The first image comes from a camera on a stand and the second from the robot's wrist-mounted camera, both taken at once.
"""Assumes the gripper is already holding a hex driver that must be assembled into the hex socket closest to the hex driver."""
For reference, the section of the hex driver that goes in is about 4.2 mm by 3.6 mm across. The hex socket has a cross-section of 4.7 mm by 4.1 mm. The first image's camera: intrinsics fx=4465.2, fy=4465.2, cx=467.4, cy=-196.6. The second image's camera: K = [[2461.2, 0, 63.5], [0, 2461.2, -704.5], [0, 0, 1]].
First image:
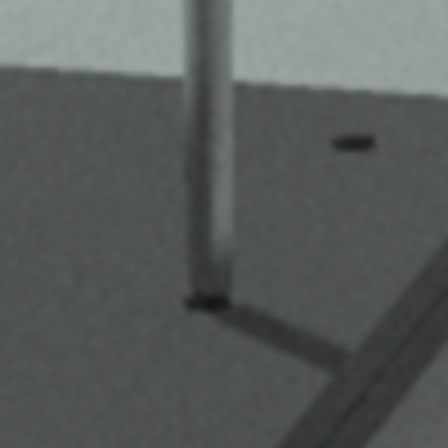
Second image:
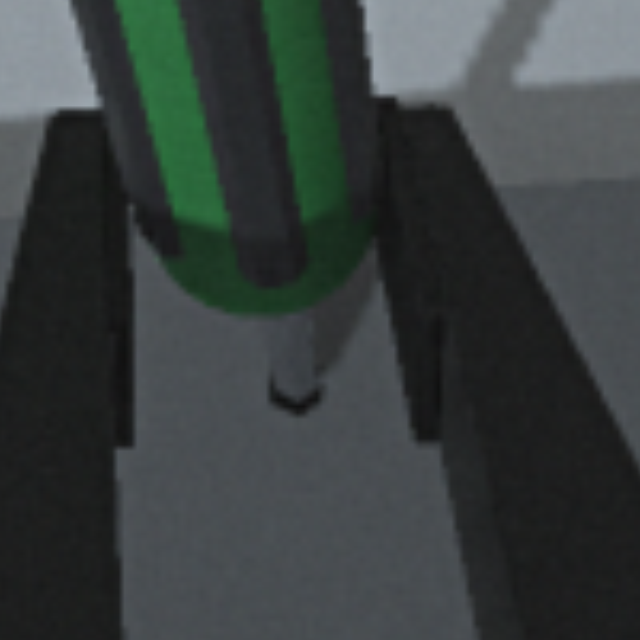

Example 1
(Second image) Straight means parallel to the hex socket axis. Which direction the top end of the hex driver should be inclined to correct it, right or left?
It should be inclined to the right.
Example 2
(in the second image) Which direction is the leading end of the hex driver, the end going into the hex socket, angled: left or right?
right
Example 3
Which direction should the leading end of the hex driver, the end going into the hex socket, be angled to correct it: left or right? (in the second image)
left
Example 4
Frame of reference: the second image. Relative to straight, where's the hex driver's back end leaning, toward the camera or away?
It's leaning away from the camera.
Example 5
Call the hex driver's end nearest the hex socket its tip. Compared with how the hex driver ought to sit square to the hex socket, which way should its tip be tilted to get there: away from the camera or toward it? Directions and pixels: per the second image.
Away from the camera
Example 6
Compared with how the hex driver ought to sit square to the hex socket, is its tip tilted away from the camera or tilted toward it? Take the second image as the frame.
Toward it
